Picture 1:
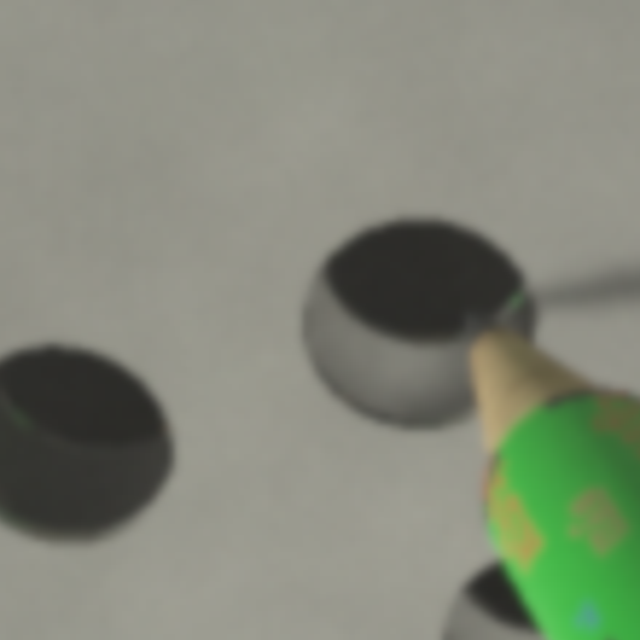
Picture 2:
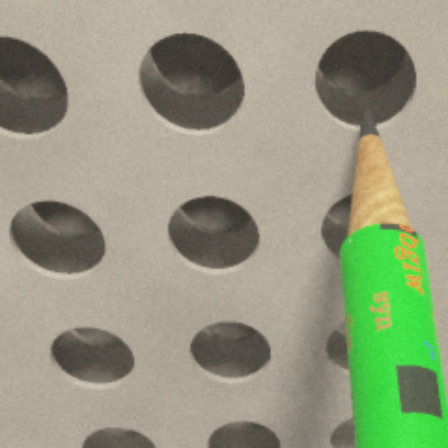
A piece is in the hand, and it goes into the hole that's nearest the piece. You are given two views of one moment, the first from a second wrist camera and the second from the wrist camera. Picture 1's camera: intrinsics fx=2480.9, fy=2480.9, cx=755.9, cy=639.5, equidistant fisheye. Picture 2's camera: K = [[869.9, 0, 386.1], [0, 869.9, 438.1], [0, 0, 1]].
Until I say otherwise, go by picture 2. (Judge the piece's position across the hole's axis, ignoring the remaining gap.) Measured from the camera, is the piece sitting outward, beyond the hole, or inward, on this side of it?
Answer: Outward
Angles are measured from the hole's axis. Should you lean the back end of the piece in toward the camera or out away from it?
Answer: toward
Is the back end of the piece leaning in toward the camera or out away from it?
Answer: away
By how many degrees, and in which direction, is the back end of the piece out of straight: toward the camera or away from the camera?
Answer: 15°, away from the camera
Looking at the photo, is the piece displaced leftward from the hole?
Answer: Yes
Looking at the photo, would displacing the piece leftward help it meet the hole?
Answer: No
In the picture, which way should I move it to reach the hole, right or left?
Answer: right
